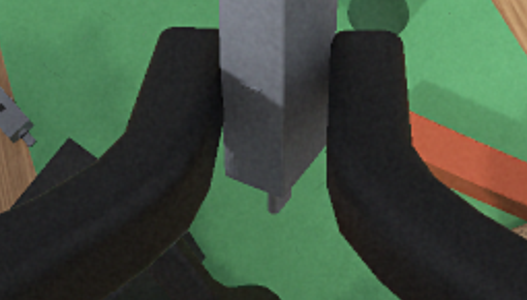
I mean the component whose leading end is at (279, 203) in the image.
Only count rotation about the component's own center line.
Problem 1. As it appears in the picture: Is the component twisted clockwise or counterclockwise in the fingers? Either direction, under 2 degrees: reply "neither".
clockwise
